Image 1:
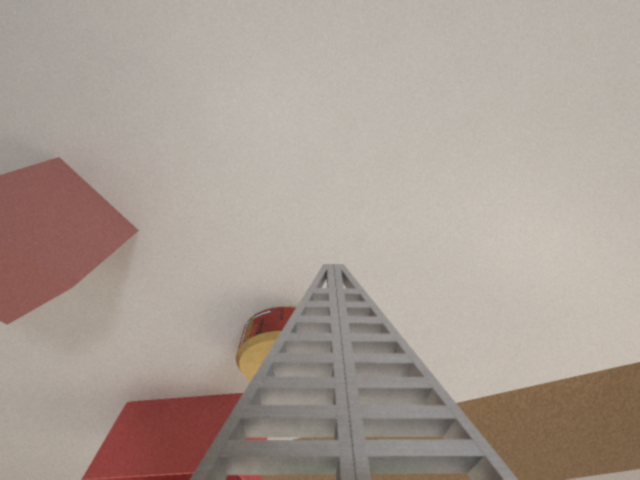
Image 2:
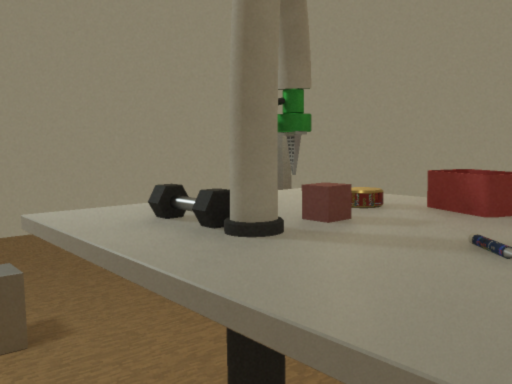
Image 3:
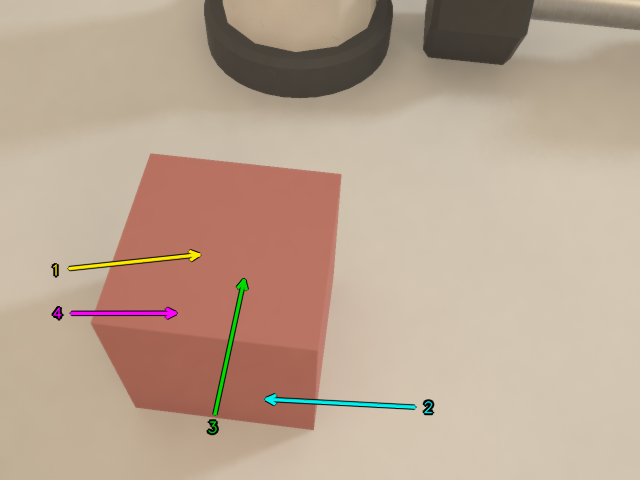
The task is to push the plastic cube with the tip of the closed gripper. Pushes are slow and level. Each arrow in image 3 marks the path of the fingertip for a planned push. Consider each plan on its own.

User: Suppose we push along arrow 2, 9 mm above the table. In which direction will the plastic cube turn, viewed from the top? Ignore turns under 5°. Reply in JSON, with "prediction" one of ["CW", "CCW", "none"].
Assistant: {"prediction": "CW"}

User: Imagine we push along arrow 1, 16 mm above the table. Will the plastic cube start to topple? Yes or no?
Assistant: No
